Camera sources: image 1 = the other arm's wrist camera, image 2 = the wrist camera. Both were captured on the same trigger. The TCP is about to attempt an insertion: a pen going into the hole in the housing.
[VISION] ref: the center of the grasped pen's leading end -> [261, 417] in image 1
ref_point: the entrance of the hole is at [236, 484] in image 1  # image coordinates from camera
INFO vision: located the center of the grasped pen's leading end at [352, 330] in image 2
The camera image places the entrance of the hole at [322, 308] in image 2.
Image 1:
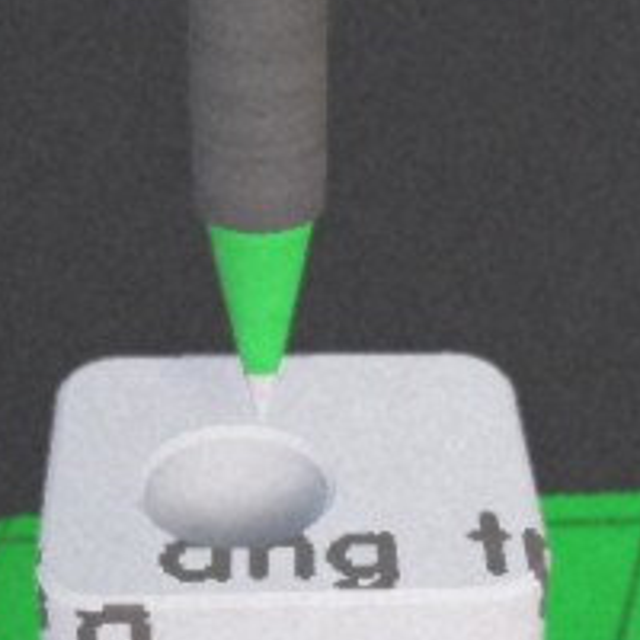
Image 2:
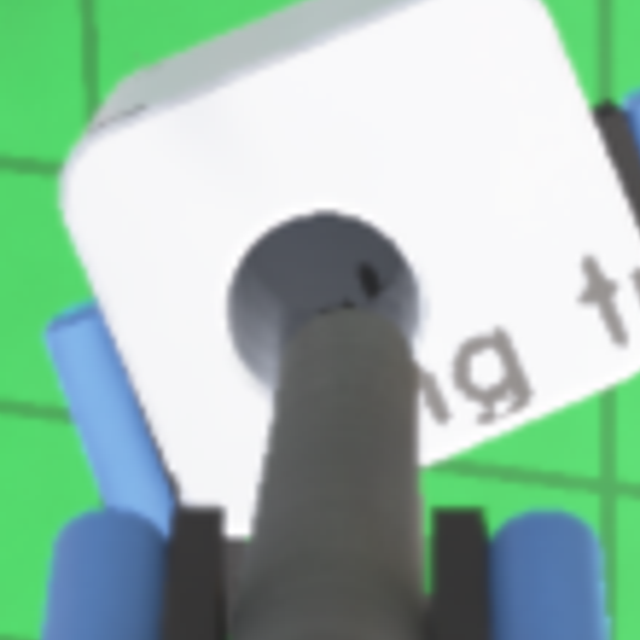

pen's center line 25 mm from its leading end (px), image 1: [258, 64]
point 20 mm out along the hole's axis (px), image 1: [235, 221]
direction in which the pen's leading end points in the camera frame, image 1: [-0.03, 0.88, 0.48]
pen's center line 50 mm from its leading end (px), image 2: [338, 514]
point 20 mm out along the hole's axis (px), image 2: [318, 367]
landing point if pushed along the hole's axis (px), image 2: [352, 313]
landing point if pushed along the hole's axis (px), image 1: [260, 493]
